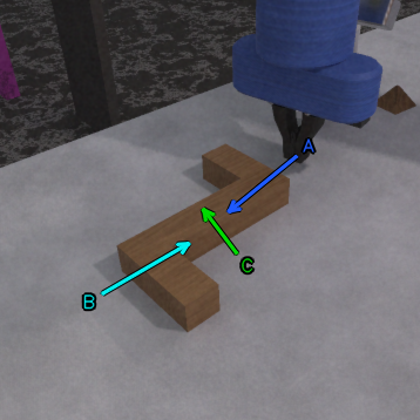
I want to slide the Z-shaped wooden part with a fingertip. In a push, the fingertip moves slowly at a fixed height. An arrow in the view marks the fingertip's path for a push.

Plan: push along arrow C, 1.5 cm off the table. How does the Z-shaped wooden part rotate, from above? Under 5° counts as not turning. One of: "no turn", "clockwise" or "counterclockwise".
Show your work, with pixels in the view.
The push goes from [236, 253] to [203, 209].
In the view, it goes mostly up.
The center of mass is at [209, 222].
The push's line passes through the center of mass.
Pushing up, through the center of mass, slides it with almost no turn.
Answer: no turn
